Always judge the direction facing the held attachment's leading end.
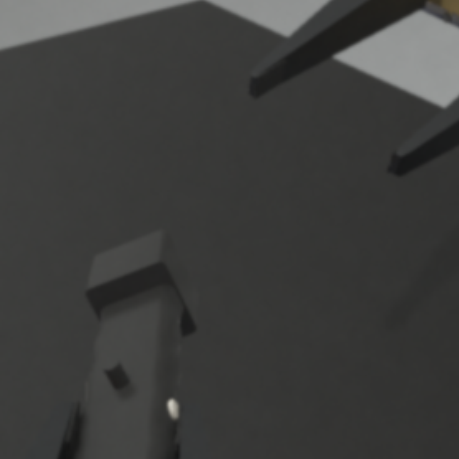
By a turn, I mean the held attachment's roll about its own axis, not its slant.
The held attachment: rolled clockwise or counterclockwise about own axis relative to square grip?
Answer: clockwise
